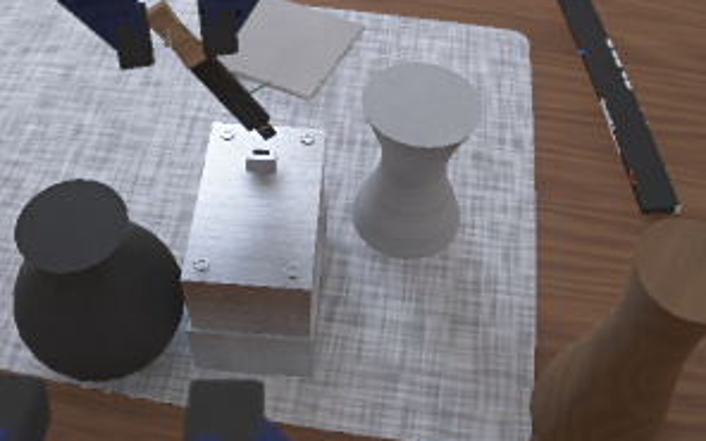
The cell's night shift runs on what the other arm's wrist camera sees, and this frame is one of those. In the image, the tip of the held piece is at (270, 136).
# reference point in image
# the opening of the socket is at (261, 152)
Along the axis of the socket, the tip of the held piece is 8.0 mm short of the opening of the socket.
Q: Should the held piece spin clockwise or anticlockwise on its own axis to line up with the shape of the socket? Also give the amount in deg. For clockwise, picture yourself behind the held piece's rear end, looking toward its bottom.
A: Unclear from this view: probably between 42° clockwise and 7° anticlockwise. A closer look or another angle would help.
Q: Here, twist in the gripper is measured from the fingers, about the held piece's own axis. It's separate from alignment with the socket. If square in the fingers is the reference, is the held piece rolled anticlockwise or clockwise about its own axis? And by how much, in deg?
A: Unclear from this view: somewhere between 28° clockwise and 21° anticlockwise. A closer look or another angle would help.
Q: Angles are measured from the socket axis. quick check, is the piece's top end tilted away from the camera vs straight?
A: yes
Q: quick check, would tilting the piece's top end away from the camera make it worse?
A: yes
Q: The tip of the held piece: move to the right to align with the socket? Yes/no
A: No
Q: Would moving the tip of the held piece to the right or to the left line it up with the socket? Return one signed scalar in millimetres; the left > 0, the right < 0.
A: 3
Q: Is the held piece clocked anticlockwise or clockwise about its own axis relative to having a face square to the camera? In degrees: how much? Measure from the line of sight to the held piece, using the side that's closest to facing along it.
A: Unclear from this view: somewhere between 37° clockwise and 11° anticlockwise. A closer look or another angle would help.
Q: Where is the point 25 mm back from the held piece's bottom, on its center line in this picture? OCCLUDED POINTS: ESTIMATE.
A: (221, 83)
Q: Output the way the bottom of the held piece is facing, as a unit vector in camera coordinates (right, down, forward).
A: [0.57, 0.56, 0.60]
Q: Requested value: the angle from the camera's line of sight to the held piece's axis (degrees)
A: 56
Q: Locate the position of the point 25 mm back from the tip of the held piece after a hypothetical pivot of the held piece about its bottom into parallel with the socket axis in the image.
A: (267, 75)
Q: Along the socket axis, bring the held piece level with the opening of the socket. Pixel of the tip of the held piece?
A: (271, 153)
